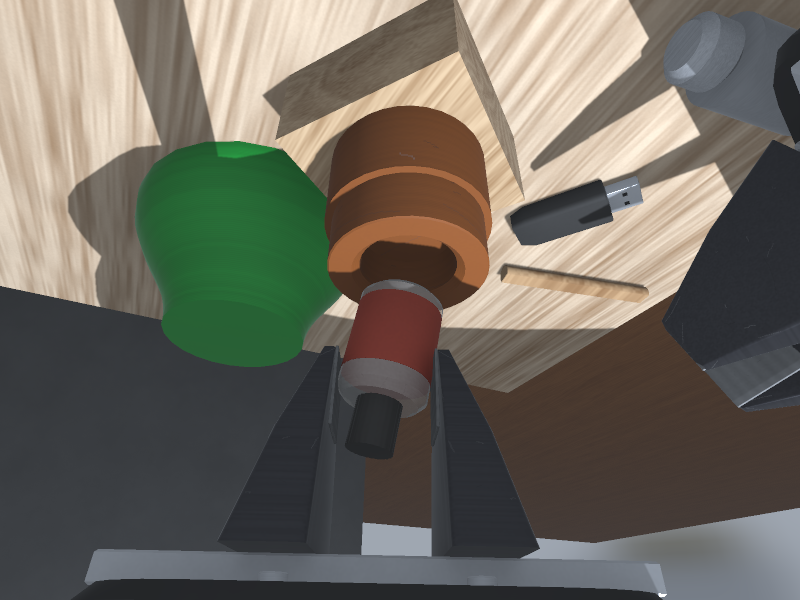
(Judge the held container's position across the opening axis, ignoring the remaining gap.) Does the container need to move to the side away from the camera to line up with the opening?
No

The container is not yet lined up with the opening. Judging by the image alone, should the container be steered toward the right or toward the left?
Toward the right

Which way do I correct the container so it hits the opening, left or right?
right

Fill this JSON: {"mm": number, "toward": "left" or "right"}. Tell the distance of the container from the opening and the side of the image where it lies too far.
{"mm": 1.4, "toward": "left"}

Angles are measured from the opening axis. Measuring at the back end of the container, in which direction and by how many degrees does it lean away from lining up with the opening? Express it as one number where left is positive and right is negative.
+10°

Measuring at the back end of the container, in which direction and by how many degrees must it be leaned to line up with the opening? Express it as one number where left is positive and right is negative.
-10°
